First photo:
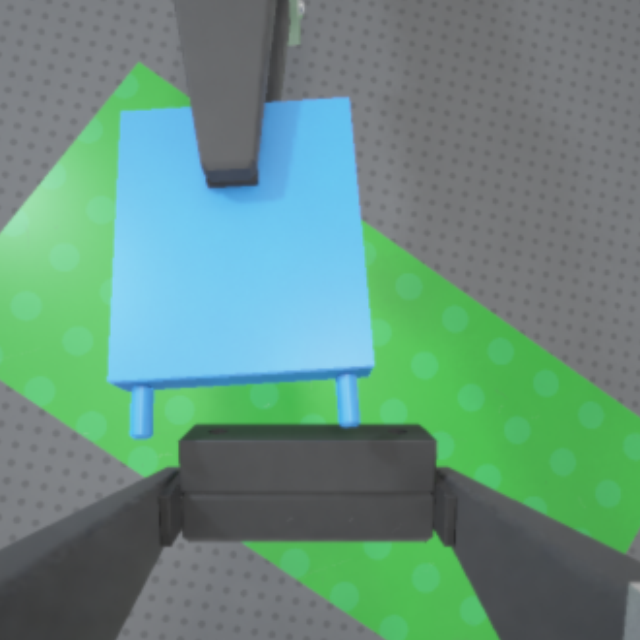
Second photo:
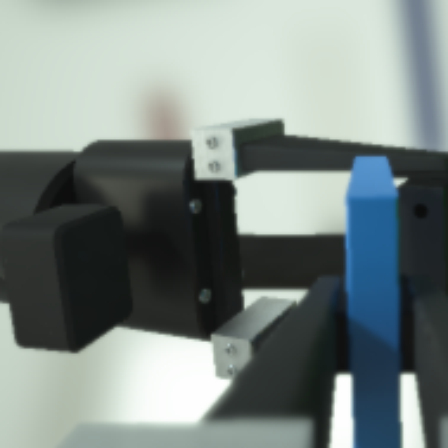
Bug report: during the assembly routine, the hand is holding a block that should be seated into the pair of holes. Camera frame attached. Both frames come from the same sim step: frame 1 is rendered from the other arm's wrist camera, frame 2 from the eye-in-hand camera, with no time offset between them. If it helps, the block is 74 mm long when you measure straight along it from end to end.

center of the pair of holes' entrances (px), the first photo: [307, 431]
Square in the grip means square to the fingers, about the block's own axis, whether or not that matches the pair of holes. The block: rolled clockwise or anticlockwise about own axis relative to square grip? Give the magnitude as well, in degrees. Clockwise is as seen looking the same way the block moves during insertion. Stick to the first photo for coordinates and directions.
0 deg
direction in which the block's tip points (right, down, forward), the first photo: [0.06, 0.97, -0.23]
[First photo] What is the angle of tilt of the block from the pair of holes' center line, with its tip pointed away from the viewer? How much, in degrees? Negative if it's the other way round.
-21
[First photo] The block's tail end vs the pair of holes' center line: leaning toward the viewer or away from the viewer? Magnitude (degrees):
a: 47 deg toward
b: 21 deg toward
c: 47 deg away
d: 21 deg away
d
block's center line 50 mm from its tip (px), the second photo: [374, 299]
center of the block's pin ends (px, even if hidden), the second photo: [372, 238]
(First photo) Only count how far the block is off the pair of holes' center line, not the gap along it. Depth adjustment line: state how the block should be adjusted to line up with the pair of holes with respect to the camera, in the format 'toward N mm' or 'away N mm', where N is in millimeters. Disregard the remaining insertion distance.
away 13 mm
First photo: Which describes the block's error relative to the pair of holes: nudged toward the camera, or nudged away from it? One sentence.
It's nudged toward the camera.
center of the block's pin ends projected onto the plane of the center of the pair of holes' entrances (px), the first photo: [245, 449]
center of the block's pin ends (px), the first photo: [245, 432]
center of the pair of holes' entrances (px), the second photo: [422, 278]
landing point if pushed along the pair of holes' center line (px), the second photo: [376, 235]
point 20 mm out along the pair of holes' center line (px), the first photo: [307, 344]
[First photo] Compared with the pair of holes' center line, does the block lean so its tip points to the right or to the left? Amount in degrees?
right, 2 deg
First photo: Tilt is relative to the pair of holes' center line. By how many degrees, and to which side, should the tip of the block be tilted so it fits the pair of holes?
2° to the left
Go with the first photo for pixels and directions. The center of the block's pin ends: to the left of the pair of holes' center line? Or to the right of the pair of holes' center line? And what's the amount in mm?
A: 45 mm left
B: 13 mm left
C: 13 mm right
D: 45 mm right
B
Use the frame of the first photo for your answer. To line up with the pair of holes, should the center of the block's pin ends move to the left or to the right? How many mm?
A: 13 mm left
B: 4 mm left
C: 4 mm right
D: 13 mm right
D
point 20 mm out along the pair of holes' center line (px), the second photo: [402, 305]
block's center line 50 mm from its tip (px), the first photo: [240, 208]
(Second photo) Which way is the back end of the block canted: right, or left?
It's canted right.
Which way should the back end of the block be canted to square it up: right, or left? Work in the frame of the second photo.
It should be canted left.
